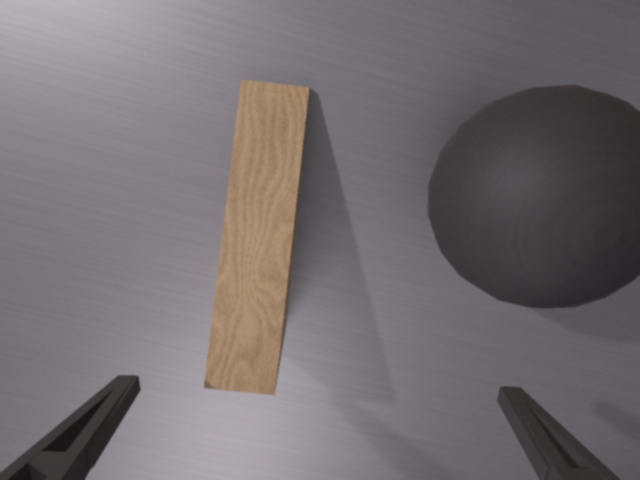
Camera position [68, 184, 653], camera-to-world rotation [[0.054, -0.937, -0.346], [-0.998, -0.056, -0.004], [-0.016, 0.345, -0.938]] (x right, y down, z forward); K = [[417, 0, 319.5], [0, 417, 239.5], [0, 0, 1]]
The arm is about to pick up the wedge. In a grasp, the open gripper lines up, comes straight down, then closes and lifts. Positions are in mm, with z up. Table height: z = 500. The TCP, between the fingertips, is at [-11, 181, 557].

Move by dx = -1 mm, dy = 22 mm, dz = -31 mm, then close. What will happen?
It's held firmly, and lifts cleanly.

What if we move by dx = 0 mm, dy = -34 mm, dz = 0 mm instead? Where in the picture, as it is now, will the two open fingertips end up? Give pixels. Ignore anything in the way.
[259, 389] and [617, 399]
